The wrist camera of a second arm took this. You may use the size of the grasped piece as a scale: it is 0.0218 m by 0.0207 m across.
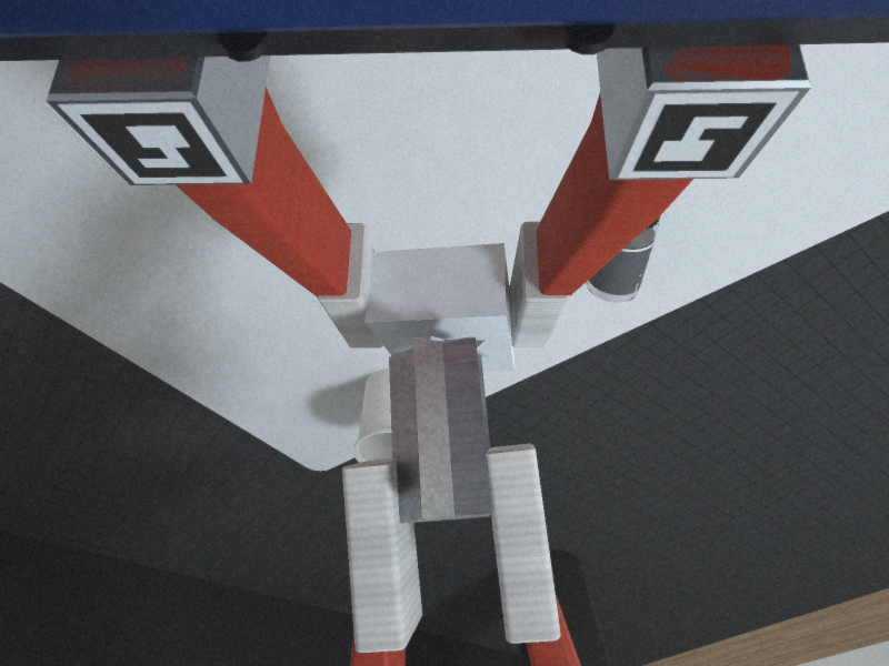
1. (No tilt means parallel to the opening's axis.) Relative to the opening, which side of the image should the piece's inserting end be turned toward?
Right
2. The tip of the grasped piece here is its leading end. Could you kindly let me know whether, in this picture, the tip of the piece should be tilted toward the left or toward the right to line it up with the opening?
The tip should be tilted toward the right.
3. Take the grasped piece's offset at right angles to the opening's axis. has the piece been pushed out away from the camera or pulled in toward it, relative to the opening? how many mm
pulled in toward the camera, 20 mm
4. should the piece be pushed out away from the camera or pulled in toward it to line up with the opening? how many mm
pushed out away from the camera, 20 mm
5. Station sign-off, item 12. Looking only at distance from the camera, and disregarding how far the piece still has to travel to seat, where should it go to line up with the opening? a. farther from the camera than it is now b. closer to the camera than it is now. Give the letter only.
a
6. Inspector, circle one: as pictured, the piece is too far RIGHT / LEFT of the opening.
Left
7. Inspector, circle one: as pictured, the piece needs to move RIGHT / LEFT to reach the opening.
Right
